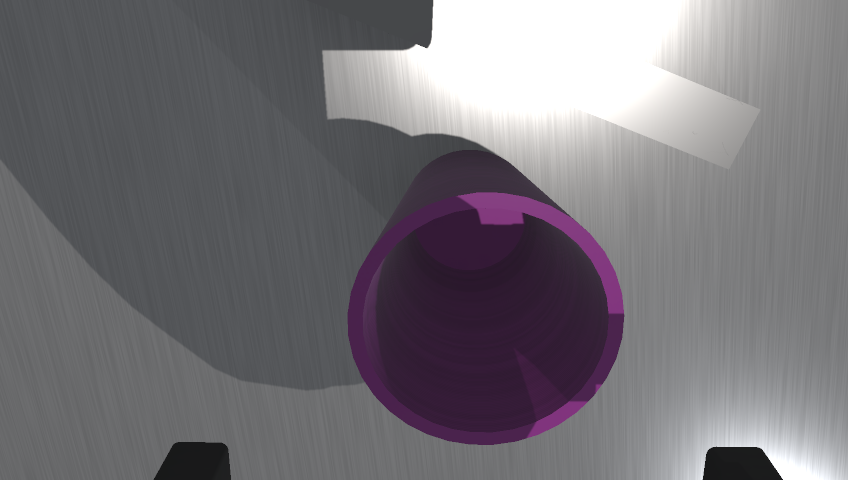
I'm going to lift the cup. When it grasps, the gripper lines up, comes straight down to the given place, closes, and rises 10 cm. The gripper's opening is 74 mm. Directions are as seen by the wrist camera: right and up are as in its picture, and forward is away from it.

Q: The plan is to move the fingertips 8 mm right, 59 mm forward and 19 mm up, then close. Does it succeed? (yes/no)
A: yes

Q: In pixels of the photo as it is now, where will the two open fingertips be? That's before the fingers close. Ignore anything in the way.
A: (329, 312) and (646, 314)

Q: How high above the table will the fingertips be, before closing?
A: 84 mm

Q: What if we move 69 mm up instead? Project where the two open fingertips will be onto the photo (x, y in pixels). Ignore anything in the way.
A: (231, 32) and (702, 33)

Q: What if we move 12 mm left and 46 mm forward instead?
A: (230, 407) and (572, 410)
